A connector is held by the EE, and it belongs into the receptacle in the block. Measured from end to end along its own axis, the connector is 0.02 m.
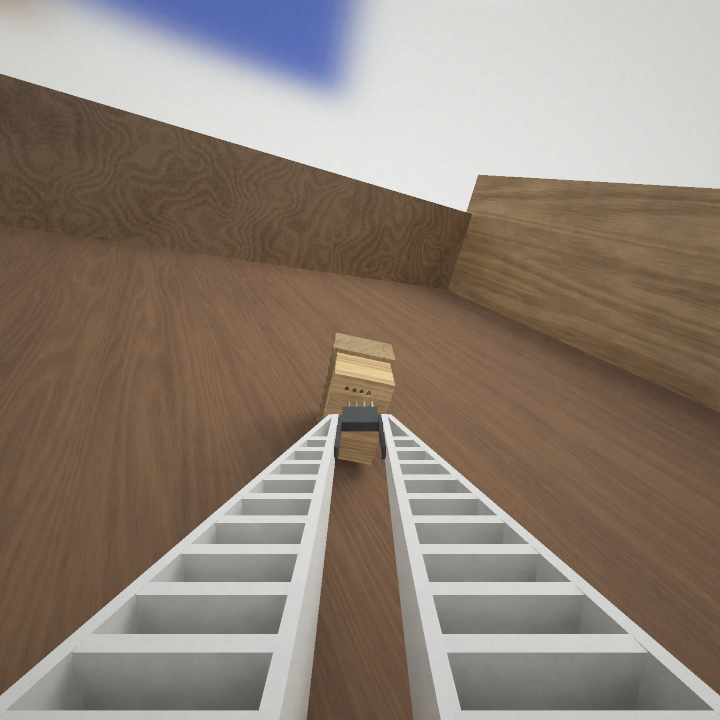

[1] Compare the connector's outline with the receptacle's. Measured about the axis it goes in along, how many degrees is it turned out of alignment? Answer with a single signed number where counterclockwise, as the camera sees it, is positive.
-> +13 degrees
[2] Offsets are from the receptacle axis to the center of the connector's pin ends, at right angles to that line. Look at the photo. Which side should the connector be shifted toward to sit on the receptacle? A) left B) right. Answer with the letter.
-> A
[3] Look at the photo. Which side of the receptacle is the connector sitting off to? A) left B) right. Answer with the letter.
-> B
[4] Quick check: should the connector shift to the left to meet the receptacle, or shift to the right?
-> It should shift to the left.
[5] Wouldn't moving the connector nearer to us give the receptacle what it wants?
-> Yes
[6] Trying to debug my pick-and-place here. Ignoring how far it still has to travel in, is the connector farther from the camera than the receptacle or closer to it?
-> Farther
